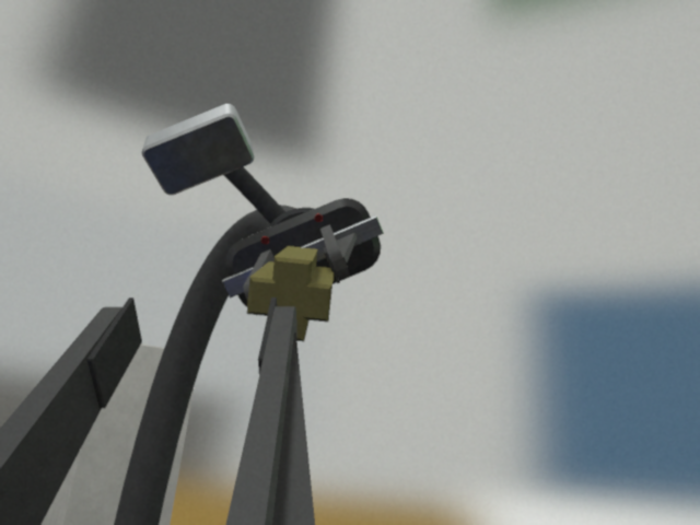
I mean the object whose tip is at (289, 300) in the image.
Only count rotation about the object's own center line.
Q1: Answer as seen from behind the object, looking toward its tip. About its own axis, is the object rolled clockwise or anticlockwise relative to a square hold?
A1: Anticlockwise
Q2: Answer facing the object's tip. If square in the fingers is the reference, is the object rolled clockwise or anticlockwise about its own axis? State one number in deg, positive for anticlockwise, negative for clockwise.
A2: -29
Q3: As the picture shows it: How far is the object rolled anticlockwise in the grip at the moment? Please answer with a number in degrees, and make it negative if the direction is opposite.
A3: -29
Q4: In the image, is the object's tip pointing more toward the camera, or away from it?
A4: Toward
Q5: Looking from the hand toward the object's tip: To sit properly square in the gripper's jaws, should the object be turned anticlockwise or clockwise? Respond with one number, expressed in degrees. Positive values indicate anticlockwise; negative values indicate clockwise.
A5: -29
